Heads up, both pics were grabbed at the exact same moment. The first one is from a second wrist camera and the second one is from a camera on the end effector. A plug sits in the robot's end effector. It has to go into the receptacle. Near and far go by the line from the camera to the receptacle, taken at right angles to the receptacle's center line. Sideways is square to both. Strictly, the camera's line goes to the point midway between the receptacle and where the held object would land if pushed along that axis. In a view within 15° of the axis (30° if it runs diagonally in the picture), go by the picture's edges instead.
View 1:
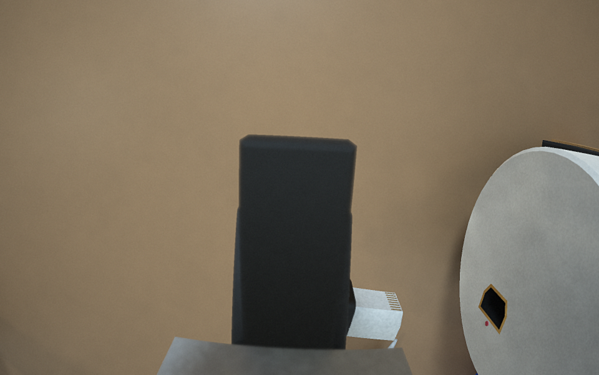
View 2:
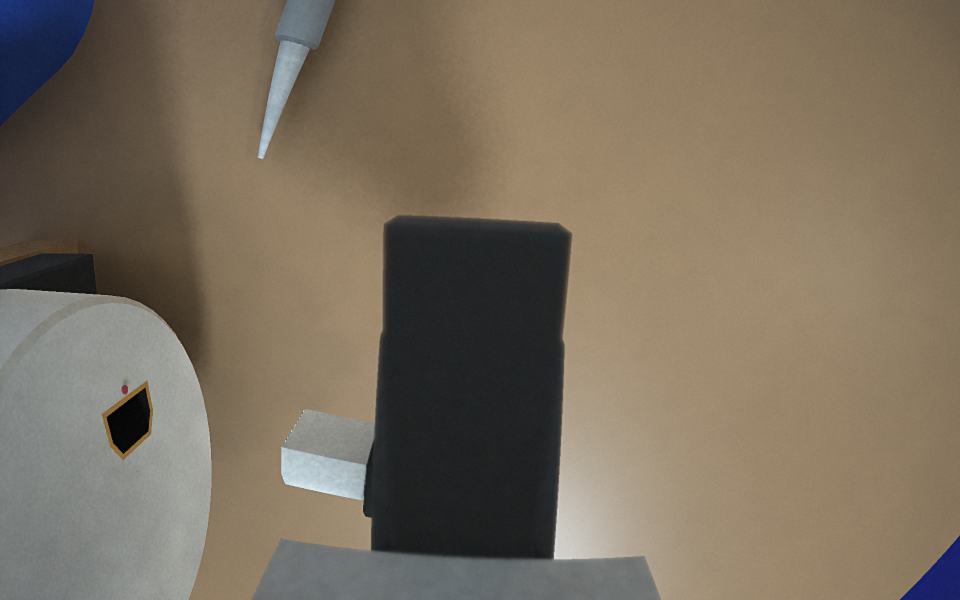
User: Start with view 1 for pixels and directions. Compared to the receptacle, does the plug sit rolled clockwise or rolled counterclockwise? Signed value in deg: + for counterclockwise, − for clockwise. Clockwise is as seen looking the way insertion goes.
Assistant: 0.0
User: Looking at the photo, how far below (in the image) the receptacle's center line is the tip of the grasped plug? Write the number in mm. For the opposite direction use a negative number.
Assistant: 0.0
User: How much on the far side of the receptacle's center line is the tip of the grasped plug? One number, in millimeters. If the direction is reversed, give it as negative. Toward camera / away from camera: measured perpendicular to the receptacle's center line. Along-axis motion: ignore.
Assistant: -0.1
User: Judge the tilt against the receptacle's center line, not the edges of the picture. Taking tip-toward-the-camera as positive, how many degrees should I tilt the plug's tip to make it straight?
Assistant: 3.5 degrees
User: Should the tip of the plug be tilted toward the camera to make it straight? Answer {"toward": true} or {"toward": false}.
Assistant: {"toward": true}
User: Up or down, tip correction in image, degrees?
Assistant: Up 7.2°
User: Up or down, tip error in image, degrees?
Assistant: Down 7.2°
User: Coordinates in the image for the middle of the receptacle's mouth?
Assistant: (493, 306)
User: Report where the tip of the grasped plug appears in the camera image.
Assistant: (394, 314)
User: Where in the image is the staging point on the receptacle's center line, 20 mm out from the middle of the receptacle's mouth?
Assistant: (448, 311)
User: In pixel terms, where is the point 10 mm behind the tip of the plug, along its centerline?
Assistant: (365, 311)
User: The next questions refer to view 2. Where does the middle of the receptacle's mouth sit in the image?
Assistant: (131, 422)
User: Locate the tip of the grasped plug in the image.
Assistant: (292, 448)
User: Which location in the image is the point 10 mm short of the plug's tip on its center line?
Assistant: (341, 458)
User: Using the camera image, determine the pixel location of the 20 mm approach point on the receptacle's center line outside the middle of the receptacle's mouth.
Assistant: (204, 435)
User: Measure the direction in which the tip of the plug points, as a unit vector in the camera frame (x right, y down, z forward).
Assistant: [-0.98, -0.17, -0.07]
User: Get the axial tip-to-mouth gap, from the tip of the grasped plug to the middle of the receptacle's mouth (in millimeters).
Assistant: 40.0
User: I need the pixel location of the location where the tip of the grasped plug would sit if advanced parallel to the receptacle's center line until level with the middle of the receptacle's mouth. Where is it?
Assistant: (131, 422)
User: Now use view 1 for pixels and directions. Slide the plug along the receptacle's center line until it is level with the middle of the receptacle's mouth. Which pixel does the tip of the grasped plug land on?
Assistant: (493, 306)
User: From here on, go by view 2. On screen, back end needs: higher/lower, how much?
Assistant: Higher, 5.7°
